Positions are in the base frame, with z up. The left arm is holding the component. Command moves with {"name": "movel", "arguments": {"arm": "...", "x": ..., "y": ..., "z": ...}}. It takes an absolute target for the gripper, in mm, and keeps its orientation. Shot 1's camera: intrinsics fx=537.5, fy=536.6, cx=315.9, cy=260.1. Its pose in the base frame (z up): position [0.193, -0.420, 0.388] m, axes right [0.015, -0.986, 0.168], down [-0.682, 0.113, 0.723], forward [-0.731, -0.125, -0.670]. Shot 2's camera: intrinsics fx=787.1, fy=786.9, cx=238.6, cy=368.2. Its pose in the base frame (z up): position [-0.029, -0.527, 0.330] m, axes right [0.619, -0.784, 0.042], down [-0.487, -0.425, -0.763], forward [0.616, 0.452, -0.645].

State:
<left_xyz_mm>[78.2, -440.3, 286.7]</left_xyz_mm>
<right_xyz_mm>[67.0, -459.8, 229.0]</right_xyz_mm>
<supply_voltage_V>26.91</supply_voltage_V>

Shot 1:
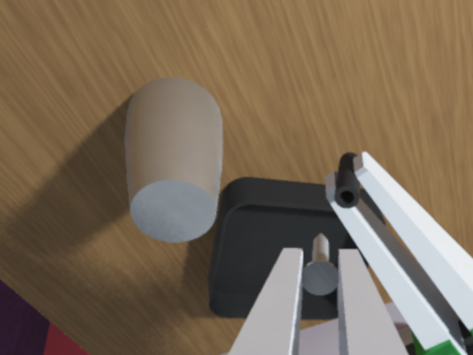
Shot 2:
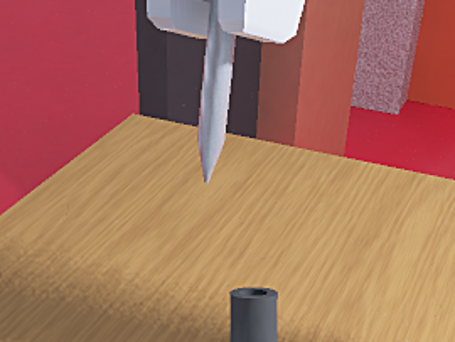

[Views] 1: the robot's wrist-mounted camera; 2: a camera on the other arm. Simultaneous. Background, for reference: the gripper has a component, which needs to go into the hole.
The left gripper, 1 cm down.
{"name": "movel", "arguments": {"arm": "left", "x": 78.2, "y": -440.3, "z": 276.7}}
